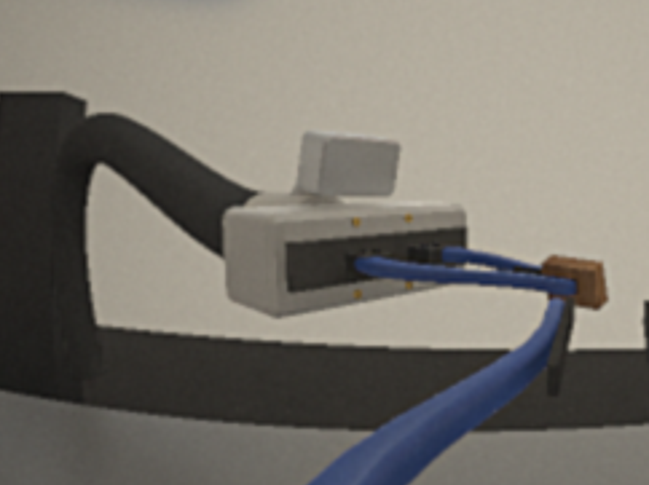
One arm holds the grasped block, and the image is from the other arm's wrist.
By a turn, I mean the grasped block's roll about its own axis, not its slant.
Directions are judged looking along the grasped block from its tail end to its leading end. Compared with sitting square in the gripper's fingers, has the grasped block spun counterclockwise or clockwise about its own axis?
clockwise
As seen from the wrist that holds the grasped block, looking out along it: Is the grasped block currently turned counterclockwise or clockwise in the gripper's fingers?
clockwise
